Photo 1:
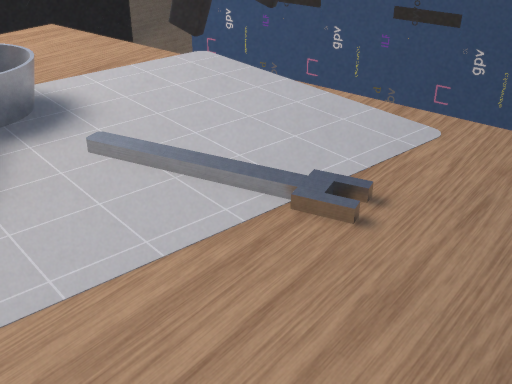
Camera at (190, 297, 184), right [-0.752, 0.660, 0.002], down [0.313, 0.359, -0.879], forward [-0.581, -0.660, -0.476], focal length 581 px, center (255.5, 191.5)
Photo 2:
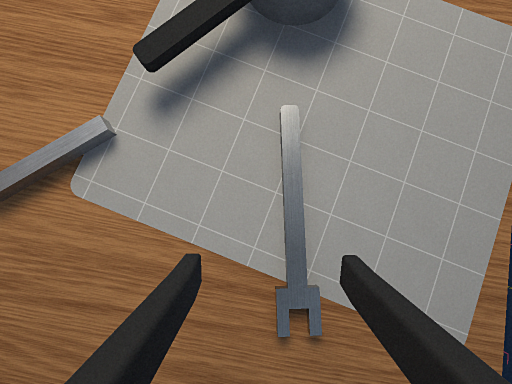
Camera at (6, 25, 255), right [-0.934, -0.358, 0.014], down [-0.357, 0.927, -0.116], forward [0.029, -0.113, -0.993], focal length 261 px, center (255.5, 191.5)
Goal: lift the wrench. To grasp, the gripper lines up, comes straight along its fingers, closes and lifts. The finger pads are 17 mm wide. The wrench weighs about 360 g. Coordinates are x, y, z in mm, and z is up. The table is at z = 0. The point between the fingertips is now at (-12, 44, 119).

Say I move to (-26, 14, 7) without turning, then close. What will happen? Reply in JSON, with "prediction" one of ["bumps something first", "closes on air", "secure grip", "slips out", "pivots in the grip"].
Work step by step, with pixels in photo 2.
Open fingertips: (250, 223) and (325, 224)
Their height above the table: 7 mm
Way in: clear.
The fingers overlap it by 7 mm from their tips.
Width at the pads: 17 mm
Once gripped, the pads press on it head-on.
Weight: about 360 g
Center of mass: (294, 225)
The pads can hold that.
Answer: {"prediction": "secure grip"}

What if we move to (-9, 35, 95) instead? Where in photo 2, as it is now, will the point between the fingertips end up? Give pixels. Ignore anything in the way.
(270, 246)

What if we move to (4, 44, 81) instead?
(245, 250)

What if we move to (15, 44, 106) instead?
(224, 248)

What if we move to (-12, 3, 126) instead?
(300, 194)
